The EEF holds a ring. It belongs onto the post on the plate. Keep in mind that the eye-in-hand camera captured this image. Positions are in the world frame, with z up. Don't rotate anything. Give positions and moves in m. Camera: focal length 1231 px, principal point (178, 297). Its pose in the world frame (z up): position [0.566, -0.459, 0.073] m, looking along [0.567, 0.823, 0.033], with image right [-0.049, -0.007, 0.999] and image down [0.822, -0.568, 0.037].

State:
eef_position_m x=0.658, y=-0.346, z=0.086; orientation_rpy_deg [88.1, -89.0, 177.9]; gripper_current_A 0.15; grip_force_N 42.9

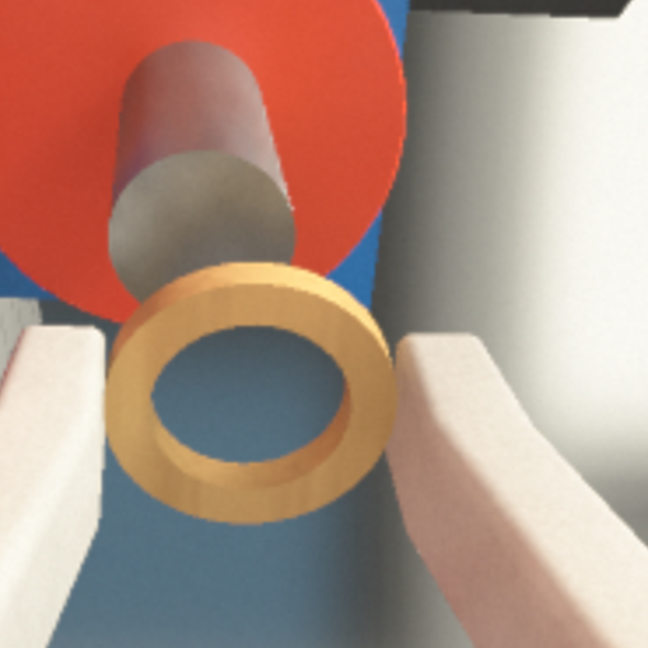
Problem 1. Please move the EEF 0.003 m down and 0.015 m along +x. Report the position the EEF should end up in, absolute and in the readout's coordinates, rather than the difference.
x=0.673, y=-0.346, z=0.083
